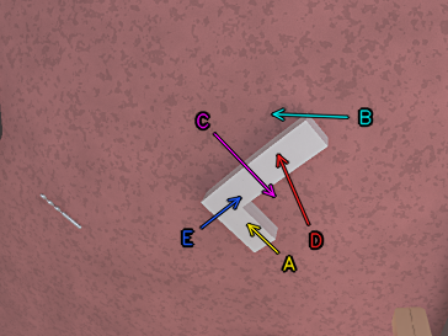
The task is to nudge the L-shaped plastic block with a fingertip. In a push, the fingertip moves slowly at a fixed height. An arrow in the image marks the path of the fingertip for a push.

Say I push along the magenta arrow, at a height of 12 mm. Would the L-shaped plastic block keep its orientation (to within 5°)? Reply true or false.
false
